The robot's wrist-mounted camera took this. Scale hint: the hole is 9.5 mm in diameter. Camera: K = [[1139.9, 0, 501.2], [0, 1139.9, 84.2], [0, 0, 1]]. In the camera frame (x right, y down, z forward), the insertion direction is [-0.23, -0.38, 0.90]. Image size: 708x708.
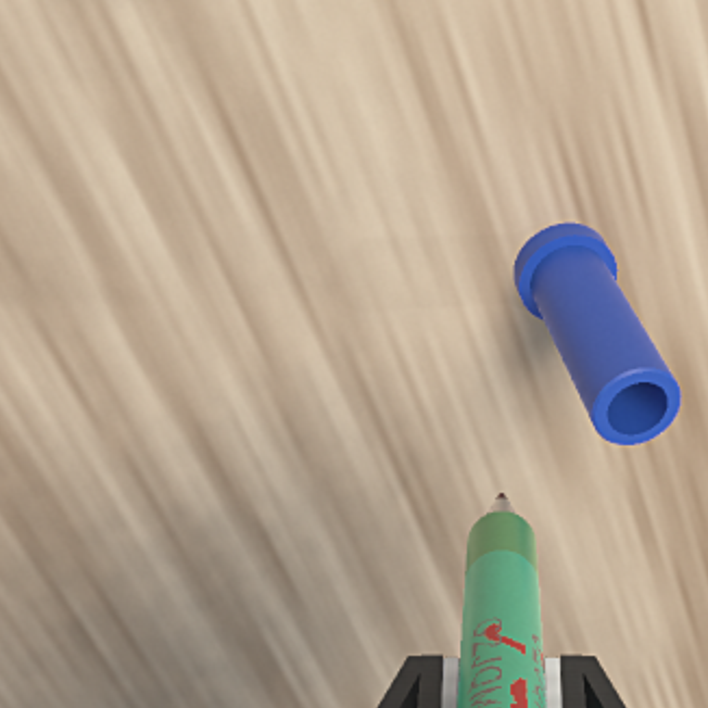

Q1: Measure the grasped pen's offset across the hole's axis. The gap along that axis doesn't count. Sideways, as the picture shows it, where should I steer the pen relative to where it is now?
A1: Further right
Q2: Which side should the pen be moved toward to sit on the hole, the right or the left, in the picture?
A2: right
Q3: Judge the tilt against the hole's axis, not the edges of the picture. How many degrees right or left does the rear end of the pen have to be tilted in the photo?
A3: 6° right.
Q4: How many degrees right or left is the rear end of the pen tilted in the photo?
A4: 6° left.
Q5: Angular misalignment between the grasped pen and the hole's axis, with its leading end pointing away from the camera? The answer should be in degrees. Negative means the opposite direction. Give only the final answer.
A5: 22
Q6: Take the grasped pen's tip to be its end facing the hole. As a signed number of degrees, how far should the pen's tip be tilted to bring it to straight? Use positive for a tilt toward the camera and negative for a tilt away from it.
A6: +22°
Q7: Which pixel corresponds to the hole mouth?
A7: (637, 408)
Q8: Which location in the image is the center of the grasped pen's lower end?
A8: (501, 495)
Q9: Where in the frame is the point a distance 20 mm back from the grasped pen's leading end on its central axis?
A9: (501, 570)
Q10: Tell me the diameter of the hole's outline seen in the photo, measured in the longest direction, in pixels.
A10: 64
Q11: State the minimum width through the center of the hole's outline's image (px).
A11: 48
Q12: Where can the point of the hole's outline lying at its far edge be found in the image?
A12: (646, 431)
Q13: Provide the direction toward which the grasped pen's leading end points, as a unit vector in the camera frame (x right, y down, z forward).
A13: [0.00, -0.08, 1.00]
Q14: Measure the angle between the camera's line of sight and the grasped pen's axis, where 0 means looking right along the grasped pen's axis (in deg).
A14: 24
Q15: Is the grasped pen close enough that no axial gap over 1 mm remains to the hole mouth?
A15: no
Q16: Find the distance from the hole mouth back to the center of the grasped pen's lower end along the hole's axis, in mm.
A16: 11.9
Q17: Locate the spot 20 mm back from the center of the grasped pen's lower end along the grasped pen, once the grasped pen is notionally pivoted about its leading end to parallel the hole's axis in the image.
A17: (540, 614)
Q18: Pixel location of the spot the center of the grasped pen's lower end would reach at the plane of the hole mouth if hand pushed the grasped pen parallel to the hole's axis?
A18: (482, 437)
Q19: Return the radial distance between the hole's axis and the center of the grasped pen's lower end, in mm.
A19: 23.6
